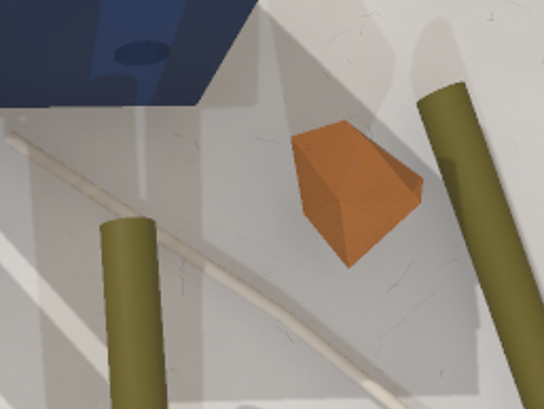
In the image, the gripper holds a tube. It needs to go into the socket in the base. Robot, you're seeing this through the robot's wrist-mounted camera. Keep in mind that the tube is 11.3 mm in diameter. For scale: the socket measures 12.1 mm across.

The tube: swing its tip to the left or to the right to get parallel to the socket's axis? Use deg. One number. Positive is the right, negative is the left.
2

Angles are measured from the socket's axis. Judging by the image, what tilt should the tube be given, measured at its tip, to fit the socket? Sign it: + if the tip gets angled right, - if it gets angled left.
2°

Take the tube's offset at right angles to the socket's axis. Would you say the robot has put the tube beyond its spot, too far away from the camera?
No

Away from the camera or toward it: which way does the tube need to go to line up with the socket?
away

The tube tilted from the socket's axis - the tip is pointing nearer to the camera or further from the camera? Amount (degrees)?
2 degrees further

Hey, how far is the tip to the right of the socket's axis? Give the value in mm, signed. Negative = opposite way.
-3.9

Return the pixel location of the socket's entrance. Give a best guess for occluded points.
(141, 53)

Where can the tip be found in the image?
(127, 224)

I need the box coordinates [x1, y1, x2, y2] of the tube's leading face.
[99, 217, 155, 232]

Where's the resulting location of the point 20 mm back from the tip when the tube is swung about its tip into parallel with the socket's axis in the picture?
(130, 323)

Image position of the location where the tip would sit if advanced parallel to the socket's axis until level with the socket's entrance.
(122, 48)
